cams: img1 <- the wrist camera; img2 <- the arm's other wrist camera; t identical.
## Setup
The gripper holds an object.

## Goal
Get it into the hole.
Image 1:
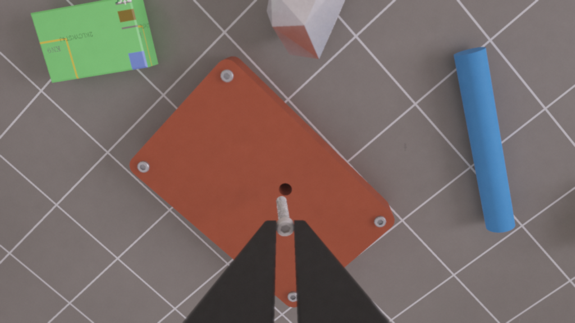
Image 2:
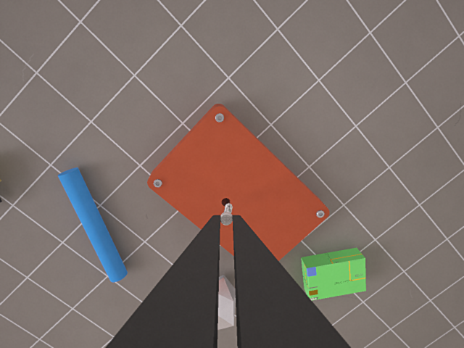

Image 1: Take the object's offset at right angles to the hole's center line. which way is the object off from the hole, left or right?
left

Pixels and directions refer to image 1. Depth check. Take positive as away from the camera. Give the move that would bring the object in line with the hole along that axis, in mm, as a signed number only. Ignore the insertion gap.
-1.3

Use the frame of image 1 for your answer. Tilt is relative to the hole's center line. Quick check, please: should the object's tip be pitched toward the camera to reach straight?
No

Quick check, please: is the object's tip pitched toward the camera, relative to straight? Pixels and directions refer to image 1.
Yes

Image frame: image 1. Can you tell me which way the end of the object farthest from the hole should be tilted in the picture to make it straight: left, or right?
Left

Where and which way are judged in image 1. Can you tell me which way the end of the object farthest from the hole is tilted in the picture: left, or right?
Right

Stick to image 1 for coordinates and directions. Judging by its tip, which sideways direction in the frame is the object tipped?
Left
